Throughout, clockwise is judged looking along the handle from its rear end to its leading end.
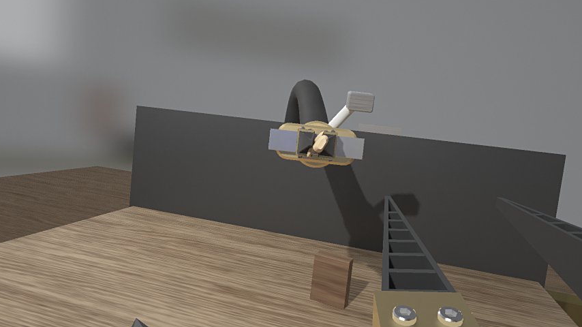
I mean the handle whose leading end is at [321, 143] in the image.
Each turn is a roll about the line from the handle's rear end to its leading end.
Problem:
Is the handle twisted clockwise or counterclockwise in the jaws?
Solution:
counterclockwise

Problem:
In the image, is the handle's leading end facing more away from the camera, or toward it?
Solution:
toward
